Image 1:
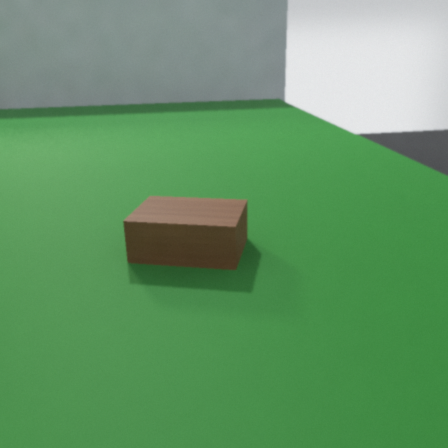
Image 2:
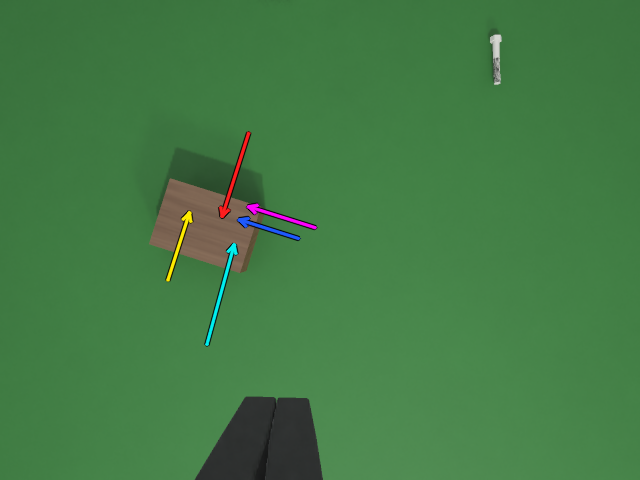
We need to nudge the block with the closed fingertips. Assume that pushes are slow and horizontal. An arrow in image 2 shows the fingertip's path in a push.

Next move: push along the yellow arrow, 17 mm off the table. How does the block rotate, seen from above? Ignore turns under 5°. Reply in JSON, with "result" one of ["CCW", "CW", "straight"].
{"result": "CW"}
